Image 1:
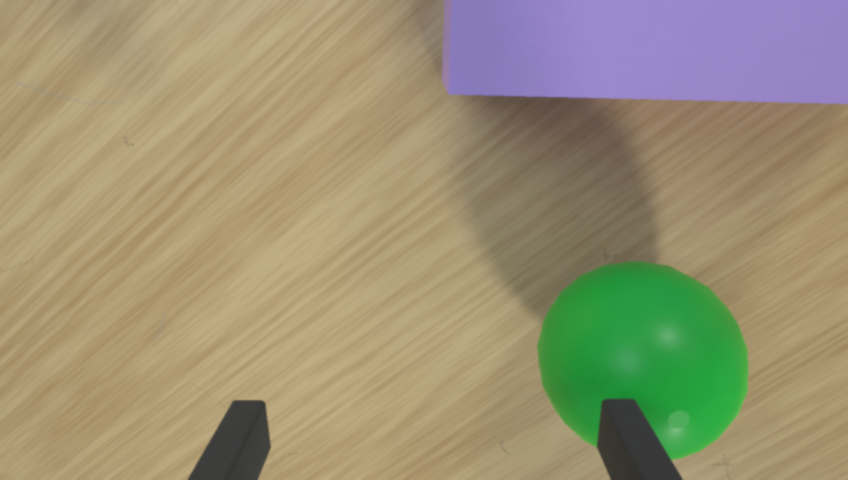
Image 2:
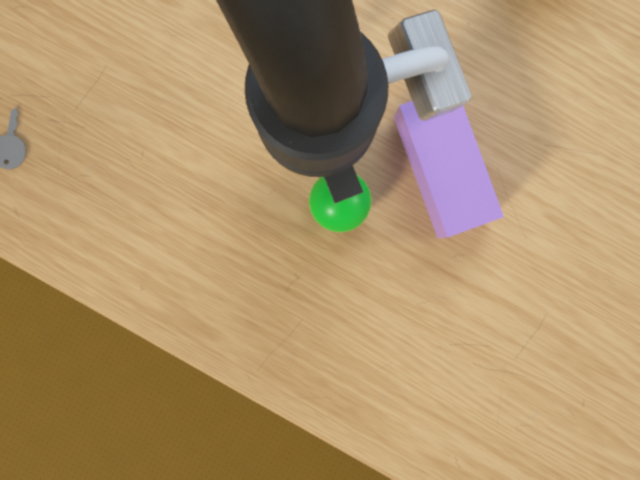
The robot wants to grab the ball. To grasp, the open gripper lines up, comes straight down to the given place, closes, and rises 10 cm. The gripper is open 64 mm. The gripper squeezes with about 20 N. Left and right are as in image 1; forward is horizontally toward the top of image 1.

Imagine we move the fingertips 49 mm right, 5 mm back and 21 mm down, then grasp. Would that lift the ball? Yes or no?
Yes
